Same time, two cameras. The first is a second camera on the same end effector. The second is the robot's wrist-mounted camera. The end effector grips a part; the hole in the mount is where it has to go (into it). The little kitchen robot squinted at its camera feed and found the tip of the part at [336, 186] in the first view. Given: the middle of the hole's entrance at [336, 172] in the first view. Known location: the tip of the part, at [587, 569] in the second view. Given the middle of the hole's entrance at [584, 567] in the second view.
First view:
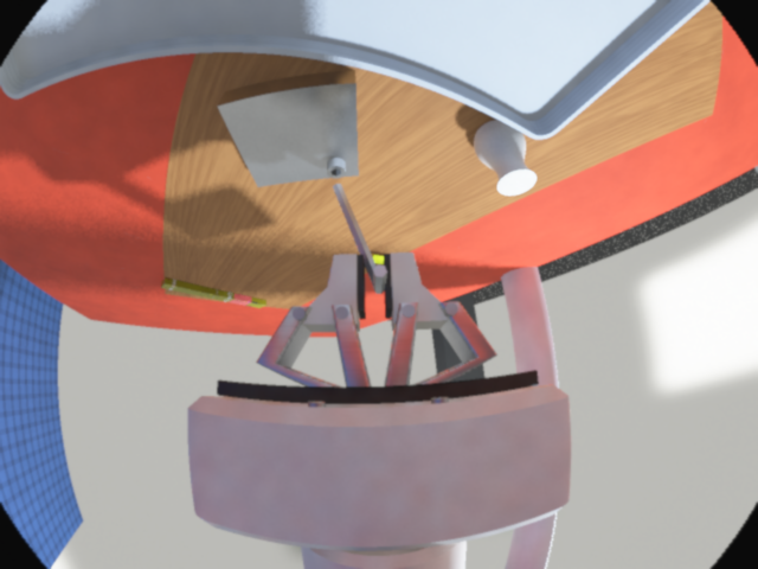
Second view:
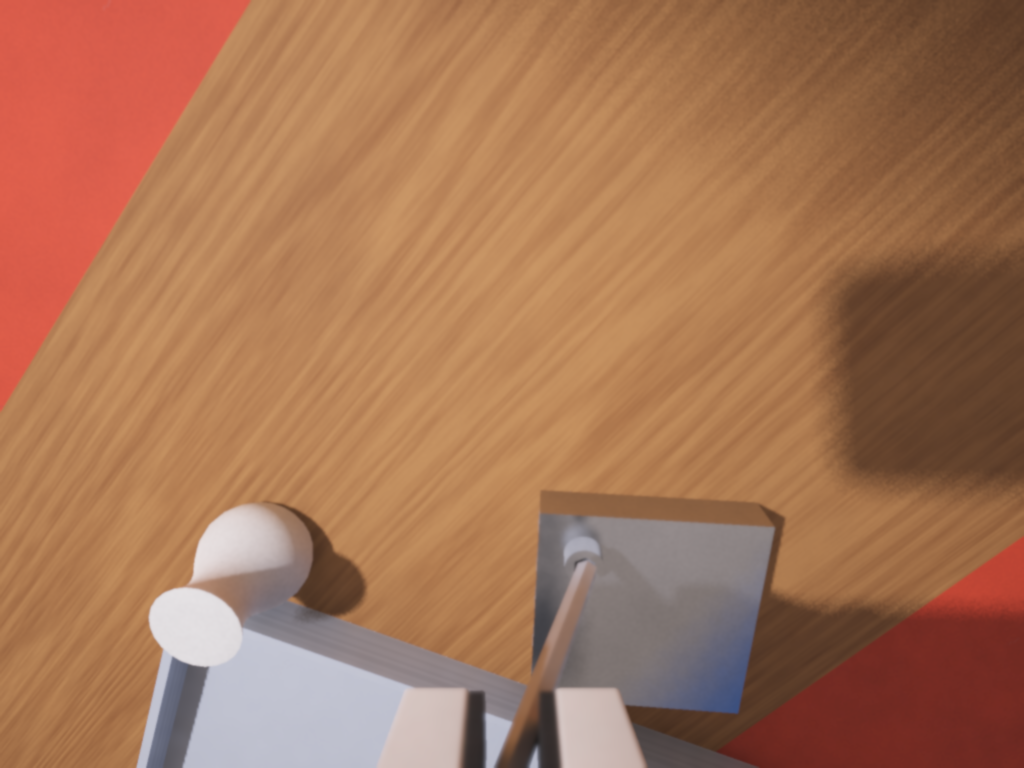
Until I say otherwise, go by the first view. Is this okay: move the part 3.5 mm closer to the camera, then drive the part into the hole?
No. Tilt the part's tail end 16° left, pivoting on its leading end. Then make that move, and slide it straight in.
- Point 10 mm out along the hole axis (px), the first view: [336, 189]
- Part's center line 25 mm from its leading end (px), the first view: [354, 229]
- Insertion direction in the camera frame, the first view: [-0.09, -0.95, 0.30]
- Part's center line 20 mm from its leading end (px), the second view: [563, 632]
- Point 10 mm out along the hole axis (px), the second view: [587, 597]
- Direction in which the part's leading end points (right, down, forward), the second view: [0.34, -0.27, 0.90]
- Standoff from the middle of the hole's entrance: 5.4 mm
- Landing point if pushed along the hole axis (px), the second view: [585, 553]
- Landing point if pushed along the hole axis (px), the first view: [336, 177]
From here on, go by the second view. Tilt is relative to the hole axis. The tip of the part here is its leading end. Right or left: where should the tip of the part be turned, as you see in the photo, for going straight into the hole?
left
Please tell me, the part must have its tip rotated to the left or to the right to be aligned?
To the left.
